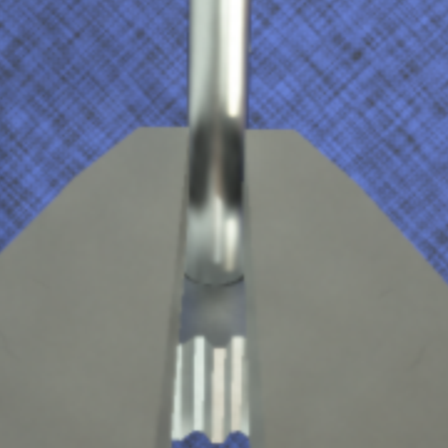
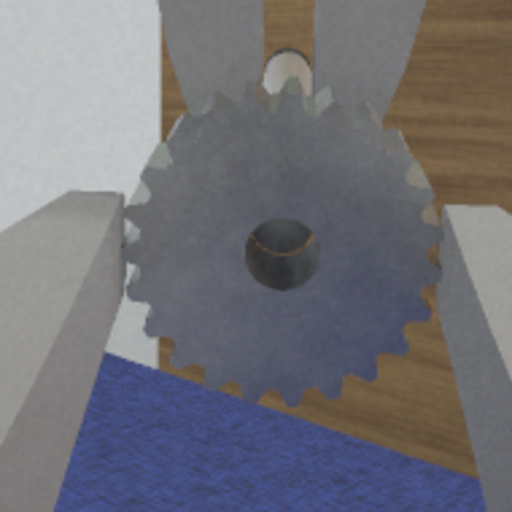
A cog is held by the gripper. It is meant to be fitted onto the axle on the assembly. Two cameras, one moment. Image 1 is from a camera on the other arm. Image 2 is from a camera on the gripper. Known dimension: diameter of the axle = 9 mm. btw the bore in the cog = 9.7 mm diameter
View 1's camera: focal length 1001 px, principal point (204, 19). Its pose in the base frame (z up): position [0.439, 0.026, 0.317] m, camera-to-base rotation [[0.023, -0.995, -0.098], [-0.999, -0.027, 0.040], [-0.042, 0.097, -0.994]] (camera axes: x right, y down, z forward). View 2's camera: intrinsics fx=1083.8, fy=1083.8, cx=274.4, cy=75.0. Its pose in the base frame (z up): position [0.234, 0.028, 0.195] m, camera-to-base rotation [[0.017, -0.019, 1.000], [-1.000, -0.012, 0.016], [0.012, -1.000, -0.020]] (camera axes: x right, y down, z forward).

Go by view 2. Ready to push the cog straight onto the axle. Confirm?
Yes. It's lined up and straight, so guide it straight on.
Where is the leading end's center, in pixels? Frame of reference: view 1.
(215, 271)
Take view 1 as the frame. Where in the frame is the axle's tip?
(214, 269)
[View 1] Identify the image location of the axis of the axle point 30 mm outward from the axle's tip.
(210, 444)
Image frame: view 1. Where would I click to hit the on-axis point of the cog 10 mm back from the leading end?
(214, 331)
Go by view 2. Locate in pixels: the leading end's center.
(283, 222)
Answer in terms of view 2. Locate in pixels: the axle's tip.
(281, 222)
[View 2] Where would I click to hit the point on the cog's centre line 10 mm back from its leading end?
(282, 244)
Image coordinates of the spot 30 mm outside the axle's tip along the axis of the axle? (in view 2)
(278, 298)
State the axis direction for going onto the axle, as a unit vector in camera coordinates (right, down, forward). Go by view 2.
[0.02, -0.15, 0.99]
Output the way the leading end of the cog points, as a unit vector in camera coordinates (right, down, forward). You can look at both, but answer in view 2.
[0.02, -0.16, 0.99]
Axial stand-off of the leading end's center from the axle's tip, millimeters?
0.2 mm
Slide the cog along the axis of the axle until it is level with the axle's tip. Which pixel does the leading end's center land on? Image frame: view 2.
(283, 221)
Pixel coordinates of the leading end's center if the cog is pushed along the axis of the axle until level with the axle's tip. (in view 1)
(215, 269)
